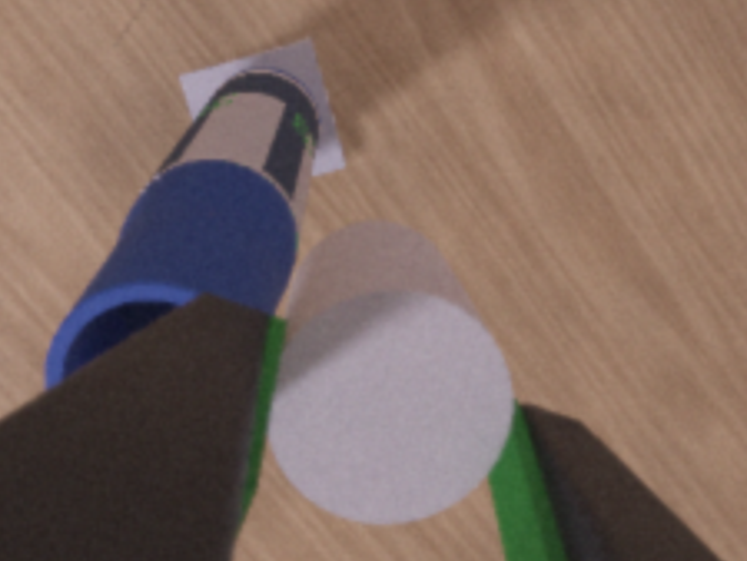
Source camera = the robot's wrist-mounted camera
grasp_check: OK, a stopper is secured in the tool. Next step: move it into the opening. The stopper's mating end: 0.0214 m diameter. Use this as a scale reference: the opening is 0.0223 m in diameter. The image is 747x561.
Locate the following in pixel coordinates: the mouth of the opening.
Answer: (151,382)
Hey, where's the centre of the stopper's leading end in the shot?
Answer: (373,300)
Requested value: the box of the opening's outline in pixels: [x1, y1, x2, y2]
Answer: [61, 300, 240, 462]
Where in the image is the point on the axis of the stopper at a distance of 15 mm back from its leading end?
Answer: (382,357)
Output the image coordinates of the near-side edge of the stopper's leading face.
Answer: (392,222)
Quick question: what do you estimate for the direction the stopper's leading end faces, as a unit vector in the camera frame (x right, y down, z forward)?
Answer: [-0.09, -0.13, 0.99]
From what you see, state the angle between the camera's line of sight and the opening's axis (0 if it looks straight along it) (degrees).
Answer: 31.9
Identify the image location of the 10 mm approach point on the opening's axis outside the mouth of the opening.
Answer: (132,428)
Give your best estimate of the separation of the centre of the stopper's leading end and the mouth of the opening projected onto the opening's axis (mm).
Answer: 4.9
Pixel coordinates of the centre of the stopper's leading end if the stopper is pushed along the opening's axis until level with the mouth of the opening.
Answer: (373,283)
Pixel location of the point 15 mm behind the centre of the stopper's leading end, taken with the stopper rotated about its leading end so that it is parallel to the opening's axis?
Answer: (375,365)
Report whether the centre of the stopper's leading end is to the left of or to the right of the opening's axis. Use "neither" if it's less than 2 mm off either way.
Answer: Right
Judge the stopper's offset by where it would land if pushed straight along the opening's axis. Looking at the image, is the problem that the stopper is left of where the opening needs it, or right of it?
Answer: It's right of it.
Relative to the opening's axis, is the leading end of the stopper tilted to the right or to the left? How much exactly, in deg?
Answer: 2.0° left
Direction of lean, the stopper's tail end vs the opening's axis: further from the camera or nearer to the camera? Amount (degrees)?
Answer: 3.8° nearer
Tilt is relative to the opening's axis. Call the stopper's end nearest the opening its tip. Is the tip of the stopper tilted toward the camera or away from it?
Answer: away
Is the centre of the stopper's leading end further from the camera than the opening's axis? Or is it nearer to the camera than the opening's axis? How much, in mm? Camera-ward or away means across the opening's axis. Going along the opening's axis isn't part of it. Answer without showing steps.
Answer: 18.9 mm nearer
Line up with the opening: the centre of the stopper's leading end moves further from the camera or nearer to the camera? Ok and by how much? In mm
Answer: 18.9 mm further
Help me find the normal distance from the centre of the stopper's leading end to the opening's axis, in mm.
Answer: 30.7
